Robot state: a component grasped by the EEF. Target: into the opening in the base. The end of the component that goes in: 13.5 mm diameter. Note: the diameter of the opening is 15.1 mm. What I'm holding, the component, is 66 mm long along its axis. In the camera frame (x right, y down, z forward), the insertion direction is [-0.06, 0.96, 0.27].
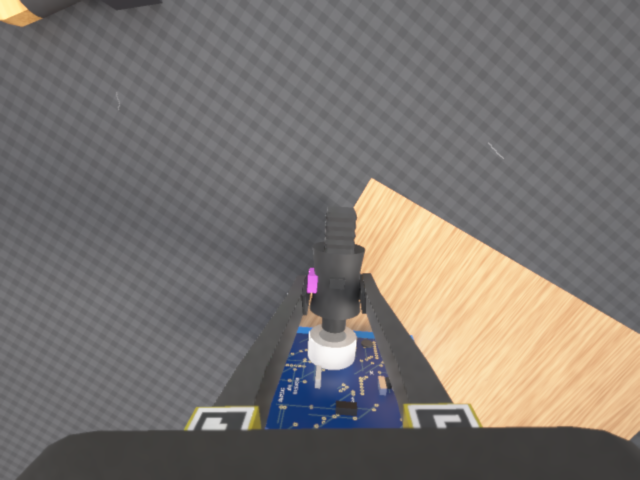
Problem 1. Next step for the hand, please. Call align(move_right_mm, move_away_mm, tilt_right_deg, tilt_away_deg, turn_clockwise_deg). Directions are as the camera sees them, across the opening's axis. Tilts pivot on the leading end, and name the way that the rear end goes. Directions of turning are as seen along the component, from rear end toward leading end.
align(-0.1, -3.6, 1, -3, 0)
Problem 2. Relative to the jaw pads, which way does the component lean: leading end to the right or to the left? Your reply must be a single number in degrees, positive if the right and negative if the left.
-6
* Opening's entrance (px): (332, 334)
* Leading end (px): (333, 327)
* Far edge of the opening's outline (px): (333, 327)
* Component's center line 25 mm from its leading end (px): (336, 285)
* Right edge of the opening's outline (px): (346, 336)
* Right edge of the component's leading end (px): (344, 328)
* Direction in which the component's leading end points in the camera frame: [-0.05, 0.97, 0.22]
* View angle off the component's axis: 63°
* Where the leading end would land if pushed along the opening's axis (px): (333, 331)
